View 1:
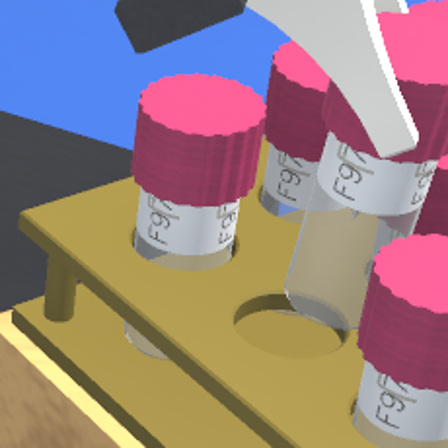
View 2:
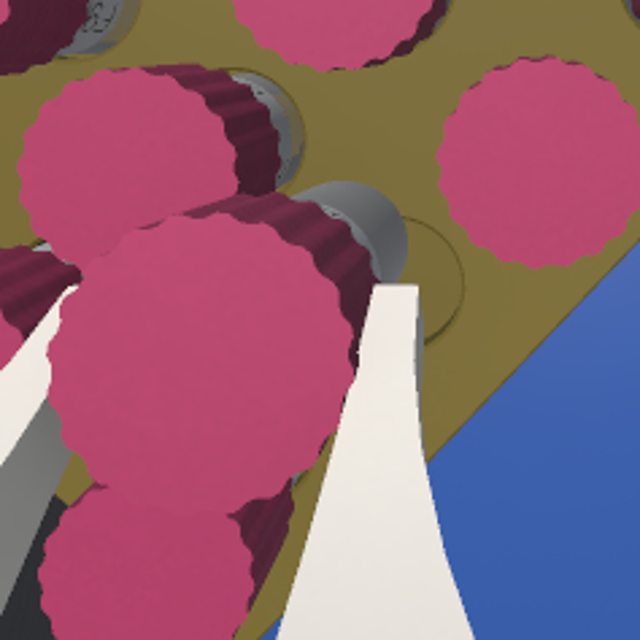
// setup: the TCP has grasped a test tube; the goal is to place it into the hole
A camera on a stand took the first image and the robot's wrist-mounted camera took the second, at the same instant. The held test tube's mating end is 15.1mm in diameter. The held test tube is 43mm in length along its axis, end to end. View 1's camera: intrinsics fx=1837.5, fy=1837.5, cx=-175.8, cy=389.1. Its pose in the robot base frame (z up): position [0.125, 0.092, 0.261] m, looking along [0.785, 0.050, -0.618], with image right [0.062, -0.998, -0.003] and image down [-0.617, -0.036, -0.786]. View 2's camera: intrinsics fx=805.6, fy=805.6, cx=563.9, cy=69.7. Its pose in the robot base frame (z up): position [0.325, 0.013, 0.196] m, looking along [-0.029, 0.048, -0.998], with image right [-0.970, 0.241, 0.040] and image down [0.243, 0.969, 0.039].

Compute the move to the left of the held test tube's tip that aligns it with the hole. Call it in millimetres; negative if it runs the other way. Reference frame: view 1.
5.5

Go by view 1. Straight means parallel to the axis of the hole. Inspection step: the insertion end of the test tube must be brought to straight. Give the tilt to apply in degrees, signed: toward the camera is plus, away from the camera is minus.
2°

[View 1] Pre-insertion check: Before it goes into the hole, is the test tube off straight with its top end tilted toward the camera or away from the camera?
Its top end is tilted 2° toward the camera.

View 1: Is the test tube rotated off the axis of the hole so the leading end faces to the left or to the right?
Left

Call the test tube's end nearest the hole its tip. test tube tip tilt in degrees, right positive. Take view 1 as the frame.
-5

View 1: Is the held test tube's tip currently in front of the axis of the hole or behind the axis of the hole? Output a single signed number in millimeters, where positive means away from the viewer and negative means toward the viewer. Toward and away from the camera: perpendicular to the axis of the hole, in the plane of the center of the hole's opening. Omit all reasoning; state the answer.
5.3

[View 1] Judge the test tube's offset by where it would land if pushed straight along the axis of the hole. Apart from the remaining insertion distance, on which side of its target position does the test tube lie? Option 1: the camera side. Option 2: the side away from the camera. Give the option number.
2
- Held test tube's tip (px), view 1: (333, 300)
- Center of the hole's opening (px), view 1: (290, 323)
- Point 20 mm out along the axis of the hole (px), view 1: (311, 208)
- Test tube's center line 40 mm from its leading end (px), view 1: (408, 67)
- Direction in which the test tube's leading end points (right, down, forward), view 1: [-0.07, 0.75, 0.66]
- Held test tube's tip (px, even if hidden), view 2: (343, 245)
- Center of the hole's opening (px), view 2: (392, 287)
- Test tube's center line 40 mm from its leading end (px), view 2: (219, 348)
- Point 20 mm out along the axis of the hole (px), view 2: (355, 353)
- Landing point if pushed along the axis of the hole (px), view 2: (347, 241)
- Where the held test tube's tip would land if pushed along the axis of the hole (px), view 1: (331, 309)

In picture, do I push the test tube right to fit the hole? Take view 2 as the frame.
Yes
